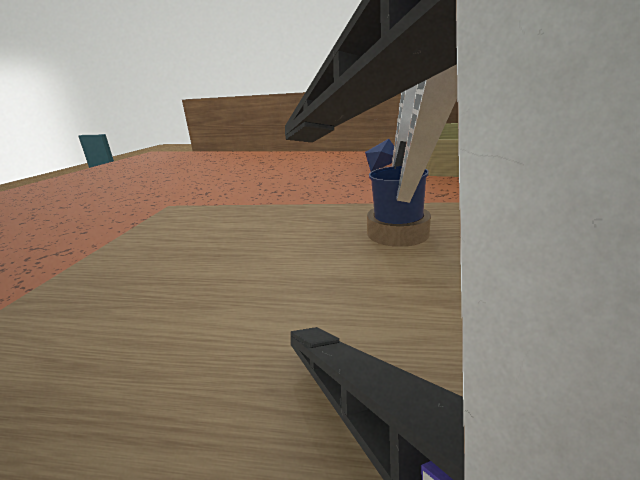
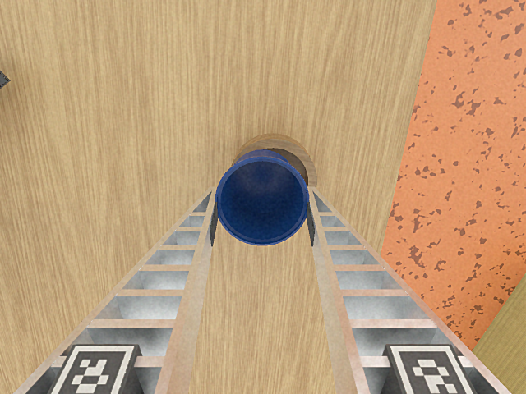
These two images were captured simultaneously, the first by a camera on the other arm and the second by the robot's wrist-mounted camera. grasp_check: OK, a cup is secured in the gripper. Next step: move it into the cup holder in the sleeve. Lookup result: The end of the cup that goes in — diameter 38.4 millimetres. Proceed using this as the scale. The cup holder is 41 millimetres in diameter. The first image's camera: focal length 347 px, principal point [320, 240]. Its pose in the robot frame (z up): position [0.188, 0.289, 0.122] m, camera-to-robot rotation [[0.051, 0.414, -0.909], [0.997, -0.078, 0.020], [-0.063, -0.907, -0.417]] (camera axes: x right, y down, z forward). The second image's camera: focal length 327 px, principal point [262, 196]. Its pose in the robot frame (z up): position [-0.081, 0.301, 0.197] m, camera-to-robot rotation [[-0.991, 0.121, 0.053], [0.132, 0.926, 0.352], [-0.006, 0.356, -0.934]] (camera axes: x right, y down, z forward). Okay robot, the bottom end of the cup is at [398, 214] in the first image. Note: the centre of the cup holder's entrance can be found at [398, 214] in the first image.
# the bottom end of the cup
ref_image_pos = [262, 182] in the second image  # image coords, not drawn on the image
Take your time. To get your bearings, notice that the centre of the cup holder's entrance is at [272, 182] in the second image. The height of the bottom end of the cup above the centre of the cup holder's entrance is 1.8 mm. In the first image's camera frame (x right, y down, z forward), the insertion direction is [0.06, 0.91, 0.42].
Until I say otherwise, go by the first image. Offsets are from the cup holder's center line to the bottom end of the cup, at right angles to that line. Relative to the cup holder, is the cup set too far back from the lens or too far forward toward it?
Too far forward toward the lens, 6.1 mm.
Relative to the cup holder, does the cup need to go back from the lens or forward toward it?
Back from the lens, 6.1 mm.
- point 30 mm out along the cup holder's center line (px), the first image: [399, 178]
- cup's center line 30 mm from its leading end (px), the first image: [398, 178]
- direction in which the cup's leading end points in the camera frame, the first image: [0.10, 0.91, 0.41]
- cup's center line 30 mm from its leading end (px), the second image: [262, 200]
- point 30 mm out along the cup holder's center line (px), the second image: [274, 202]
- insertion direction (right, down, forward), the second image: [0.01, -0.36, 0.93]
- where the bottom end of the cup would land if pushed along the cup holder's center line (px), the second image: [262, 181]
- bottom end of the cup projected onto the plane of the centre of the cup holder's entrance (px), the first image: [398, 217]
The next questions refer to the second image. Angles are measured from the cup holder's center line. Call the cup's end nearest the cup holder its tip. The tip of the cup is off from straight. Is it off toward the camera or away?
away
